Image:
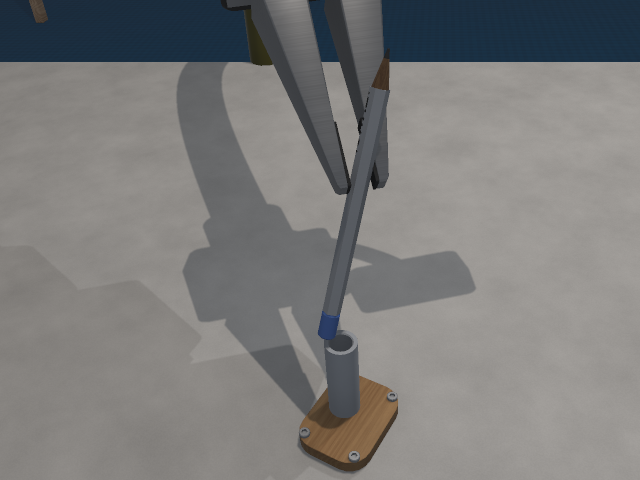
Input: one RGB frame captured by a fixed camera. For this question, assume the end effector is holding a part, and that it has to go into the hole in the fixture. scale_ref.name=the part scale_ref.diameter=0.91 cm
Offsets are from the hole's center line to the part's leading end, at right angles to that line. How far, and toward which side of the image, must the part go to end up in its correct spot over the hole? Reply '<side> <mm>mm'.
right 7.1mm
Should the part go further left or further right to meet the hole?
right
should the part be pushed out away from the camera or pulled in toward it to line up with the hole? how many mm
pulled in toward the camera, 1.4 mm
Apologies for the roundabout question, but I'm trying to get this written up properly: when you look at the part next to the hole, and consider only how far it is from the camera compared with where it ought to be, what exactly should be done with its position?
Move it closer to the camera
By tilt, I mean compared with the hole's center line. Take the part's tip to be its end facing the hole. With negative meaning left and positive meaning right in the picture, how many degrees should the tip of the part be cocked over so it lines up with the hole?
14.4°
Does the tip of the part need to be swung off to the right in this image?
Yes.
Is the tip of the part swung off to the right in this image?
No.
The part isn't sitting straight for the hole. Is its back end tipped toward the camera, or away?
Away
